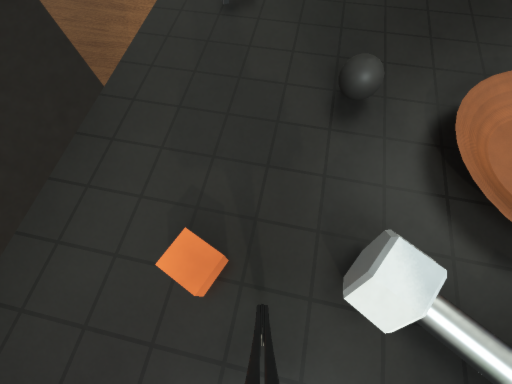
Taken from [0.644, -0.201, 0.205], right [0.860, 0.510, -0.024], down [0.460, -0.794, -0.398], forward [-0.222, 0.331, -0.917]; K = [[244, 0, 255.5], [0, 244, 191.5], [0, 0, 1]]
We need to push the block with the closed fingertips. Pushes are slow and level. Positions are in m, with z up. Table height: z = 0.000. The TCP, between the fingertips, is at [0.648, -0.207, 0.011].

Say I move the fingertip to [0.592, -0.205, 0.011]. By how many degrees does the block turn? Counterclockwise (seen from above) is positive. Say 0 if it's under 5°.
0

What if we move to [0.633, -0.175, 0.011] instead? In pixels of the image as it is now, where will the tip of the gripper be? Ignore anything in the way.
[266, 259]
